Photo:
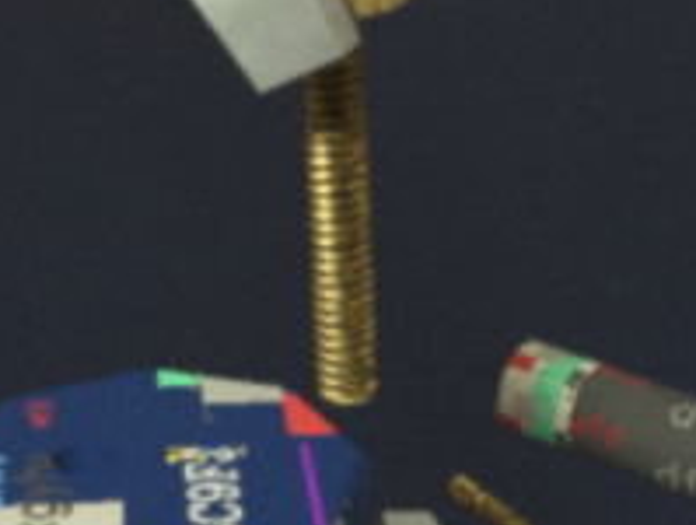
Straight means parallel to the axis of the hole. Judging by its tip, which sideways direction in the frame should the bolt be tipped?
Left
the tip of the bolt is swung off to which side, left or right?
right
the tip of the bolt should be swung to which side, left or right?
left
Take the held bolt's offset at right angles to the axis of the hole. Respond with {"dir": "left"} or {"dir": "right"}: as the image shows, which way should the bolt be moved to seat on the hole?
{"dir": "left"}
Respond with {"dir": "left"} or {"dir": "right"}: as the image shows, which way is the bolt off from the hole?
{"dir": "right"}
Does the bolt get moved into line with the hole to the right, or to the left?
left
